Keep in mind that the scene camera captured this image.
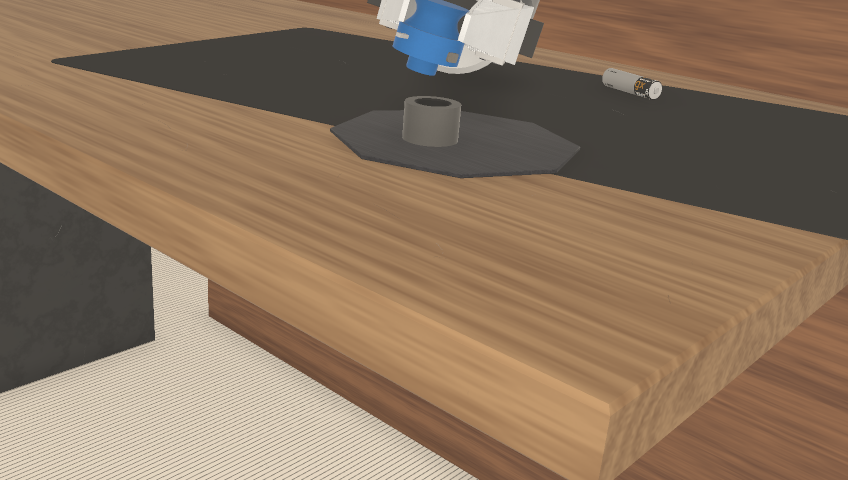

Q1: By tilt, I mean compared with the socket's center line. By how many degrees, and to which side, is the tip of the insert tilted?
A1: 13° to the left

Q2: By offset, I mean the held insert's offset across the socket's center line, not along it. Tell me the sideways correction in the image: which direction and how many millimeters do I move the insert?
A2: Right, 7.9 mm
